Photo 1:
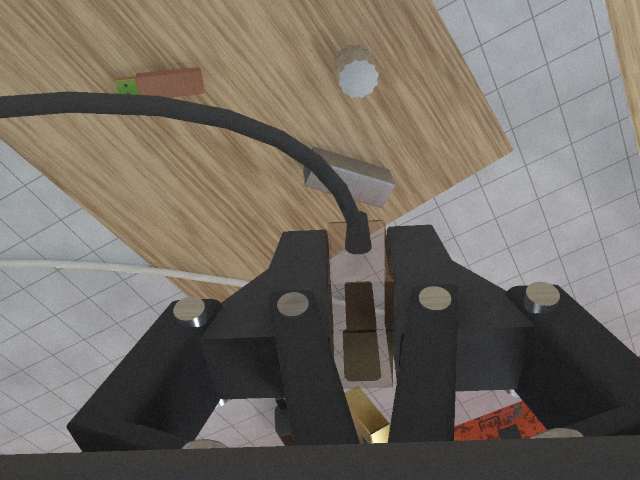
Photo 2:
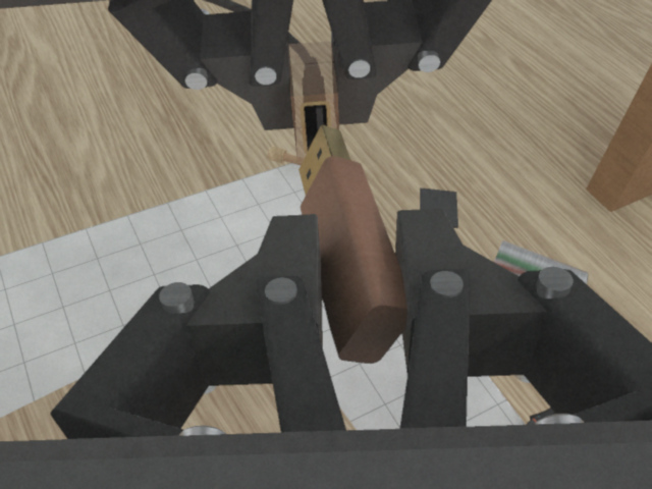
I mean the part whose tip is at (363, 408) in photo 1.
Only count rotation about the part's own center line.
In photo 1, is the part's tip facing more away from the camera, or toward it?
toward

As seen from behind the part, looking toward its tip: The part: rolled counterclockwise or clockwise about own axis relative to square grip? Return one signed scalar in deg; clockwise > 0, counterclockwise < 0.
28
